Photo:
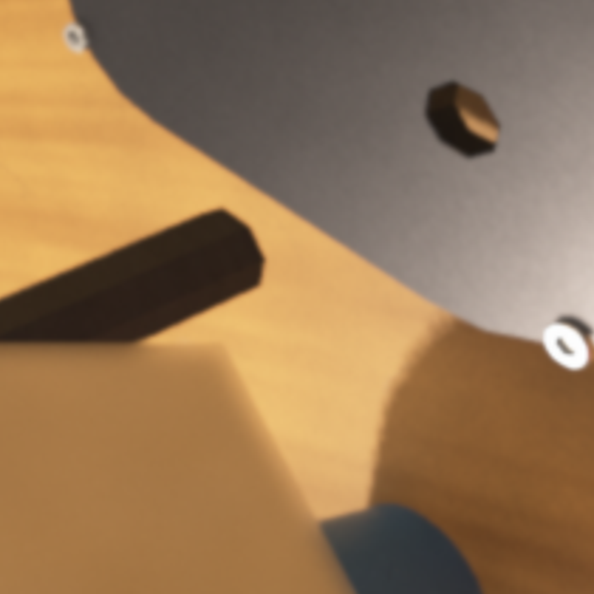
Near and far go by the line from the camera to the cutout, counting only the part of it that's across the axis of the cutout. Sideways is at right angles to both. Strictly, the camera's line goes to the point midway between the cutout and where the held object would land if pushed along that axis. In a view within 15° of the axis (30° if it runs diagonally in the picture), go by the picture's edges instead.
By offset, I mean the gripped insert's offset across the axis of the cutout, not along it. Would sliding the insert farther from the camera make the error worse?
No

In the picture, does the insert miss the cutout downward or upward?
It misses downward in the picture.

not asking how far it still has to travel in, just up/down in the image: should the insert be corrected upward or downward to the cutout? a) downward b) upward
b
